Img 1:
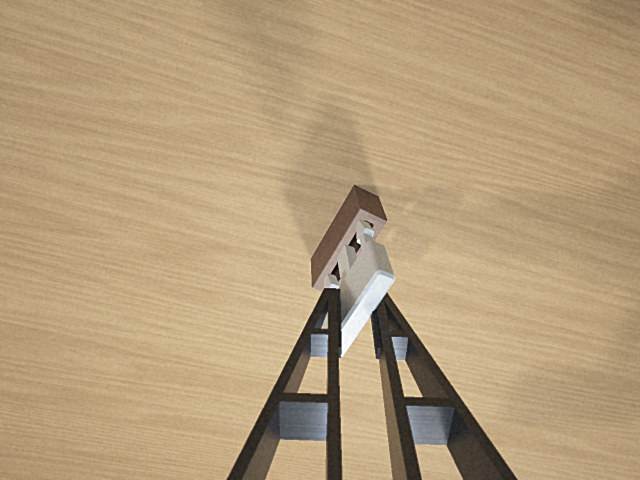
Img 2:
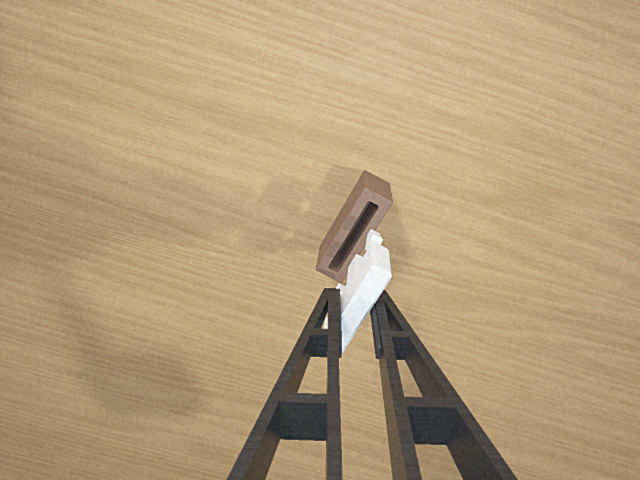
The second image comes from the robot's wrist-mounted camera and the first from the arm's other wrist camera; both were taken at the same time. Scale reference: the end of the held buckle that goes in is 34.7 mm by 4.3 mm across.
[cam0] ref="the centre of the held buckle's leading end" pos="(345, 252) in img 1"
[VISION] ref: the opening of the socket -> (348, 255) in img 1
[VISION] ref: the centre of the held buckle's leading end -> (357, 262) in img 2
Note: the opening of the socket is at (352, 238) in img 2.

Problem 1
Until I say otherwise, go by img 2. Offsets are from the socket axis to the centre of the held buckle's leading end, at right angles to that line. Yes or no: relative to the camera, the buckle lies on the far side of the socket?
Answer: Yes

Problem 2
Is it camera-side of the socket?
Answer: No.

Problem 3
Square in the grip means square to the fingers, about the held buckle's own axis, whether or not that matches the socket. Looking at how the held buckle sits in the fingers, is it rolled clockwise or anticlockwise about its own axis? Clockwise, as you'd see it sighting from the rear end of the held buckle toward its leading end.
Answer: Clockwise

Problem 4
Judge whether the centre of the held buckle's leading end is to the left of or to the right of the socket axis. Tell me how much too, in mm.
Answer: Right, 2.0 mm

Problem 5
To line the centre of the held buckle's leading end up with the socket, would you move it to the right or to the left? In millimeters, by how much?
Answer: Left, 2.0 mm

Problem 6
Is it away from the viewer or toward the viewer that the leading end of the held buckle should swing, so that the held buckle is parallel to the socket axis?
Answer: Toward

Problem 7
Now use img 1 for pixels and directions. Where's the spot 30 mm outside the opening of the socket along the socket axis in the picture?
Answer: (355, 296)

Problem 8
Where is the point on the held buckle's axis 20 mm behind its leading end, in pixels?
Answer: (351, 280)

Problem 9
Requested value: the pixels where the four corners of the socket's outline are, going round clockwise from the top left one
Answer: (363, 219), (374, 224), (334, 288), (323, 284)

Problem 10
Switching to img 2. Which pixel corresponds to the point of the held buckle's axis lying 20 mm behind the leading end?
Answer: (355, 285)

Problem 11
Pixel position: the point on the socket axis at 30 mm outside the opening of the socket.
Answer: (351, 272)

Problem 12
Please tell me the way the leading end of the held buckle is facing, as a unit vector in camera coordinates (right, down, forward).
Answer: [0.09, -0.39, 0.92]

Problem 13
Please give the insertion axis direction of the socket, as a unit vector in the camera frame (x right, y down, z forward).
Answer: [0.08, -0.42, 0.90]

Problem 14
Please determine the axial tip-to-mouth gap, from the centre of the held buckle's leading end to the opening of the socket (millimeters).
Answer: 8.8 mm

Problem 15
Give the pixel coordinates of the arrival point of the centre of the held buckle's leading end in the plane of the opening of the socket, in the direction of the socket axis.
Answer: (357, 252)

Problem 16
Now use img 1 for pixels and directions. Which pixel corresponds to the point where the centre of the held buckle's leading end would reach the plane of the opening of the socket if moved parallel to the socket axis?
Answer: (343, 241)

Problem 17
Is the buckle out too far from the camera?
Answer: No

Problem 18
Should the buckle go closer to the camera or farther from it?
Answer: Farther
